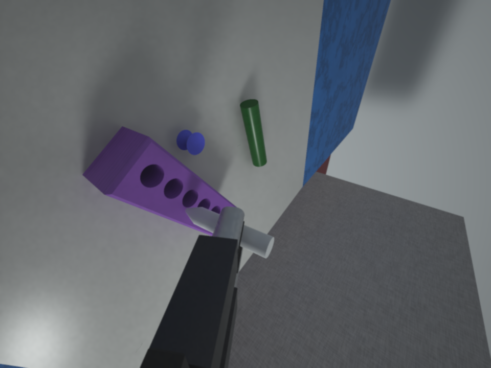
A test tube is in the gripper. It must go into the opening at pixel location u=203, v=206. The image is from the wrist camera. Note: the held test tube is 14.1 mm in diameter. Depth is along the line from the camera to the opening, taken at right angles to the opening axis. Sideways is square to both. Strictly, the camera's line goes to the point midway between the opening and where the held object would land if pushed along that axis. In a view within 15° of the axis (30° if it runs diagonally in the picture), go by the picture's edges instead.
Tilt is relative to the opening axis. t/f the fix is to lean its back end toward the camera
true
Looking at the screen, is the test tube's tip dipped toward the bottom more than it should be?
Yes
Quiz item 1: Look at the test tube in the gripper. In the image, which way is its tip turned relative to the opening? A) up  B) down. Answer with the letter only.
B
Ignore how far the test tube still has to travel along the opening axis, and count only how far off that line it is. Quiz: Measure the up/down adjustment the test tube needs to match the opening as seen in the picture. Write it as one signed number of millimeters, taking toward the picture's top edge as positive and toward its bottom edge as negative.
+9.8 mm
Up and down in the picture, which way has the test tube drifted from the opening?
Down
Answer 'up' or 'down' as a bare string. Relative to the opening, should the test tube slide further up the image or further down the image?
up
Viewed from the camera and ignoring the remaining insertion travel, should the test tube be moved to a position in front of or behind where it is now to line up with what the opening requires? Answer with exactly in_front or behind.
behind
